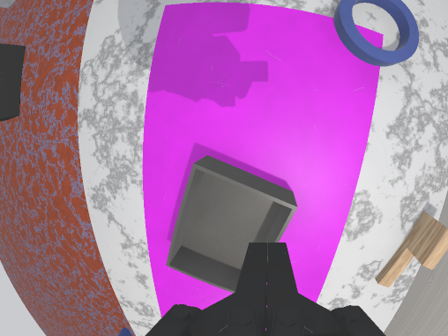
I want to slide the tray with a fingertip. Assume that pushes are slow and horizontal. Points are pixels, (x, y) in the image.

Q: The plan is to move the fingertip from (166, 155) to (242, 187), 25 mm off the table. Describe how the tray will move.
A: It slides, and turns clockwise by about 35° (seen from above).
